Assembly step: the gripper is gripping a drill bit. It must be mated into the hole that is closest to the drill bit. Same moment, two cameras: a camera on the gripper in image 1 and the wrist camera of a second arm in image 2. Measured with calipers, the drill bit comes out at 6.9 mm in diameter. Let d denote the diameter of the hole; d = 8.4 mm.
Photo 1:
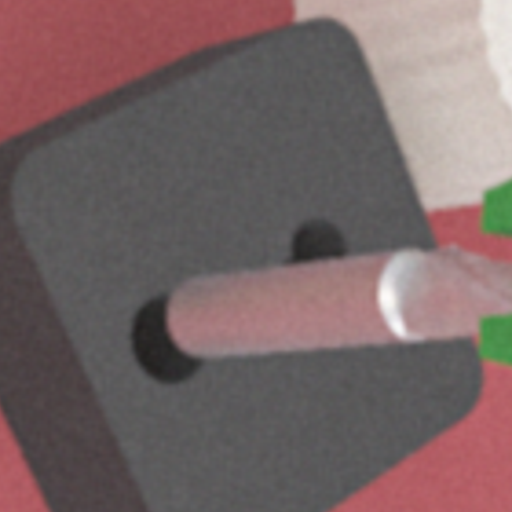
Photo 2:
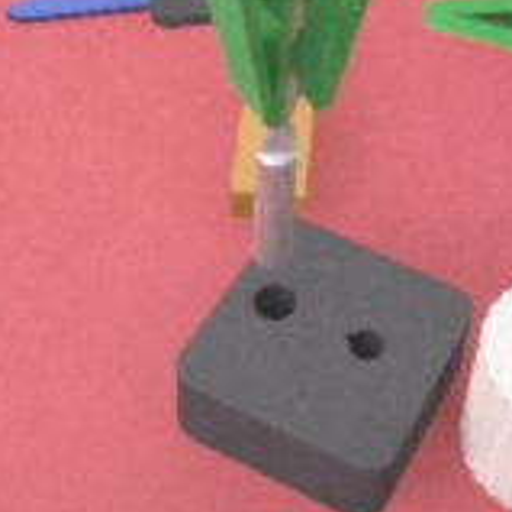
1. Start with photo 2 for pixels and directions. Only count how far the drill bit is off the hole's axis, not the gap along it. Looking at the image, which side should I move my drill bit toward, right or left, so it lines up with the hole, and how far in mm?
Right, 0.9 mm
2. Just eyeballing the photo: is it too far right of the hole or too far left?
It's too far left.
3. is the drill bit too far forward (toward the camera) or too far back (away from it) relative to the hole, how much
too far back, 3.5 mm
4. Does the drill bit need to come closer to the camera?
Yes.
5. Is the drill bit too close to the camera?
No.
